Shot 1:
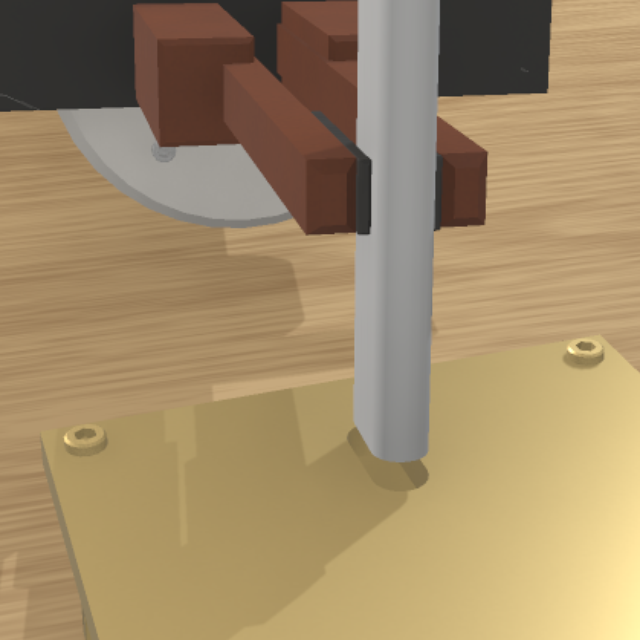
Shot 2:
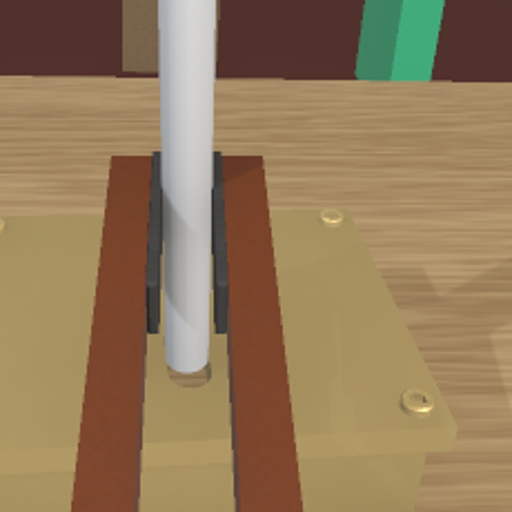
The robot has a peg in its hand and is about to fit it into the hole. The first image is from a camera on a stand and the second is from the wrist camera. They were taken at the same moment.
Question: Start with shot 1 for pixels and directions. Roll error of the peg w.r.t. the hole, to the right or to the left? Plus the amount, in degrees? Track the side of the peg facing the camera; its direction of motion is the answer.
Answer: Left, 6 deg
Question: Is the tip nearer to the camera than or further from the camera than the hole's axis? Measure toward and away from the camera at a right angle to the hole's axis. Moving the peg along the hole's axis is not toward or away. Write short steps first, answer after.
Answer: Shot 1: tip at [390, 434], hole at [387, 455]
Shot 2: tip at [186, 336], hole at [187, 355]
Let g be the gap along the axis, d the offset away from shot 1's camera, and s the offset to the right in shot 1
s ≈ 0.3 mm
In shot 1 it looks 2.8 mm out along the axis: 0.84 g + 0.55 d = 2.8
In shot 2 it looks 3.4 mm out along the axis: 0.77 g - 0.62 d + 0.15 s = 3.4
Solving: g = 3.8 mm, d = -0.7 mm
=> Nearer
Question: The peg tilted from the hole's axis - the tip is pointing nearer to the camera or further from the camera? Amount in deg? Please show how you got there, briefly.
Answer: If it were straight, the peg would be seen about 58° from end-on
It's seen about 66° from end-on
Its upper end leans 66 - 58 = 8° further from the camera, so its tip points nearer to the camera
=> Nearer, 8 deg
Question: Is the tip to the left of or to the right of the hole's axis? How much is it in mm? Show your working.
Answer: Tip at [390, 434], hole at [387, 455]
Gap along the axis ≈ 3.8 mm
Pushed straight in, it lands at [389, 458]
Its miss has a component of 2.5 px to the right
Scale that way ≈ 7.29 px/mm
Offset = 2.5 / 7.29 = 0.3 mm
=> Right, 0.3 mm
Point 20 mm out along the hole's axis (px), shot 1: [389, 326]
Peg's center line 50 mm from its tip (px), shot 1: [396, 70]
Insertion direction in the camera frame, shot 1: [-0.02, 0.92, 0.40]
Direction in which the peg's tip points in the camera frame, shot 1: [-0.02, 0.96, 0.27]
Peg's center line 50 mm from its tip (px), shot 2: [186, 103]
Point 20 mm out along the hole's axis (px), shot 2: [191, 265]
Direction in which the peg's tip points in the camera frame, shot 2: [0.00, 0.79, 0.61]
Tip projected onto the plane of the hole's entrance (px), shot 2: [186, 353]
